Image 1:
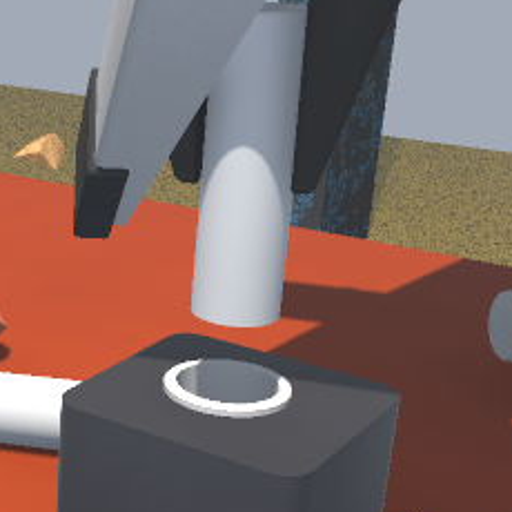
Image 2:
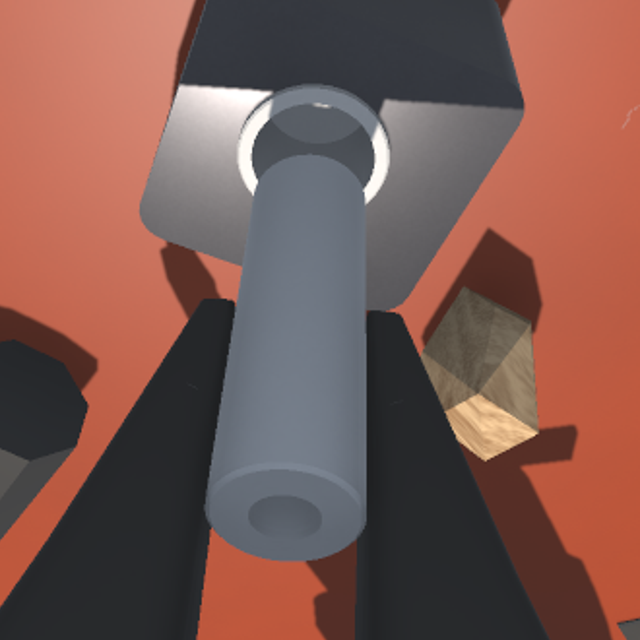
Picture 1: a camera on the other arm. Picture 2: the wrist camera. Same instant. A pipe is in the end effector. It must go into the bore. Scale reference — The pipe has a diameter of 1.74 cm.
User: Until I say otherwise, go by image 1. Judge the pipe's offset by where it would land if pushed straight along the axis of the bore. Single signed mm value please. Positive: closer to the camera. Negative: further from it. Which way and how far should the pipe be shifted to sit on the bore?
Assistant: 1.3
